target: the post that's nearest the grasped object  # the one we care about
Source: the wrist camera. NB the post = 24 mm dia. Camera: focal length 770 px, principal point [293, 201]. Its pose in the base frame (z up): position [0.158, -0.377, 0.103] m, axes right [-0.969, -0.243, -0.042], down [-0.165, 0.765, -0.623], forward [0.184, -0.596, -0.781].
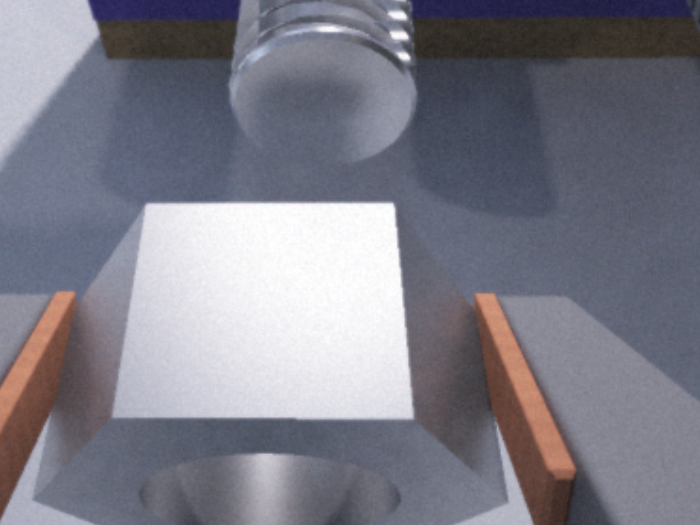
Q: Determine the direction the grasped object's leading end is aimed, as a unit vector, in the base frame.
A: [0.24, -0.97, 0.00]

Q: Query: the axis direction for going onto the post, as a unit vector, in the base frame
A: [0.20, -0.98, 0.00]

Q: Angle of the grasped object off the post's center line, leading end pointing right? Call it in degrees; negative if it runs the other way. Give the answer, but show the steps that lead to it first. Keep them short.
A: Leading end at [274, 311]
20 mm back along its center line: [270, 497]
If it were straight, that would be at [262, 497]
The difference has a component of 7.8 px right
At about 10.7 px/mm, that's 7.8 / 10.7 = 0.7 mm
Its back end leans asin(0.7 / 20) = 2° that way, so its leading end points left
=> -2

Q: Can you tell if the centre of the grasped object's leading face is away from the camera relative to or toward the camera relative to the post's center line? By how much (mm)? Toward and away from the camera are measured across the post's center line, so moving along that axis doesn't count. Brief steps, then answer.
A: Leading end at [274, 311], post at [323, 108]
Gap along the axis ≈ 25.4 mm
Pushed straight on, it lands at [286, 141]
Its miss has a component of 34.7 px away from the camera
Scale that way ≈ 5.51 px/mm
Offset = 34.7 / 5.51 = 6.3 mm
=> 6.3 mm away

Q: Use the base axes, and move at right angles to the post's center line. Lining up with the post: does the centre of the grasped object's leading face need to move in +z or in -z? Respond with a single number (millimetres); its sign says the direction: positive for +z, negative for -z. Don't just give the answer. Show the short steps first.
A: Move right ≈ 4.4 mm, along [-0.98, -0.20, -0.07]
Move away from the camera ≈ -6.3 mm, along [0.06, 0.01, -1.00]
z: 4.4 × -0.07 + -6.3 × -1.0 = 6.0 mm
=> 6.0

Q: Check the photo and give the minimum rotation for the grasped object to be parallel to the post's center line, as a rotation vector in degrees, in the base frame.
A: [0, 0, -2]

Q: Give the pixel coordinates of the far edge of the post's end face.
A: [318, 165]

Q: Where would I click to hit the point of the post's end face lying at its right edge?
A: [410, 112]

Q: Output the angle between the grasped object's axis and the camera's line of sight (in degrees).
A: 59

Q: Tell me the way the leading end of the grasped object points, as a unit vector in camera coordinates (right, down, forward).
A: [0.01, -0.78, 0.63]

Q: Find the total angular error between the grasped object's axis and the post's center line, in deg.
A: 2
